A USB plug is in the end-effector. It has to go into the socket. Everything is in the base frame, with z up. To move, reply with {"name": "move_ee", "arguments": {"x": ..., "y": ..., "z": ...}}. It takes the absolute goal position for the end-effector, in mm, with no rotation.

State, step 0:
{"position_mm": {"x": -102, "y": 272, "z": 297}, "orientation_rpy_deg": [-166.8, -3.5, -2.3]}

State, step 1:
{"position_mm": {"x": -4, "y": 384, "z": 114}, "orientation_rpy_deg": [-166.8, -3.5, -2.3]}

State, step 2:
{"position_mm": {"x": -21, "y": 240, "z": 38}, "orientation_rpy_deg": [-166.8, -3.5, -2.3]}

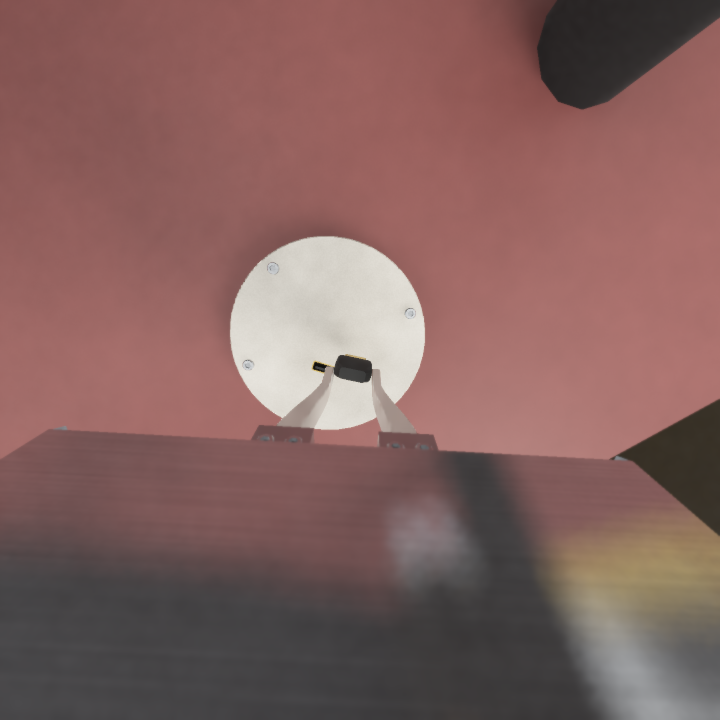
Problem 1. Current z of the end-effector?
38
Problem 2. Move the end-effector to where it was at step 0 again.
{"name": "move_ee", "arguments": {"x": -102, "y": 272, "z": 297}}
